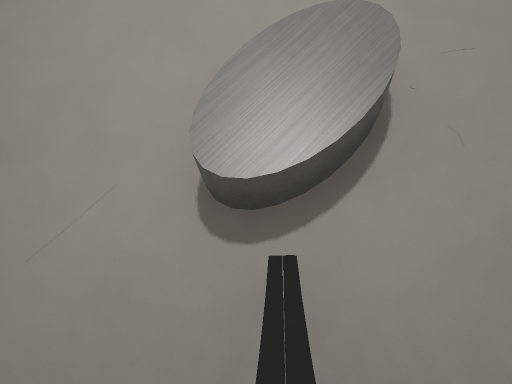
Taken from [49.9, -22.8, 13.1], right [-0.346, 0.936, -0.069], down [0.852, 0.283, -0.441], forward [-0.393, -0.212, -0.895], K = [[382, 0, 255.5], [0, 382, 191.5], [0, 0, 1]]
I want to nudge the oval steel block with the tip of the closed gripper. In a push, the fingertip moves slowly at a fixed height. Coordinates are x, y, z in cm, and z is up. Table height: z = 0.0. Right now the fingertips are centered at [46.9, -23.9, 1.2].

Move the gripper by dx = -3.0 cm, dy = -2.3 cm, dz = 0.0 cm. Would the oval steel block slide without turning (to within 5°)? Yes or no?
No
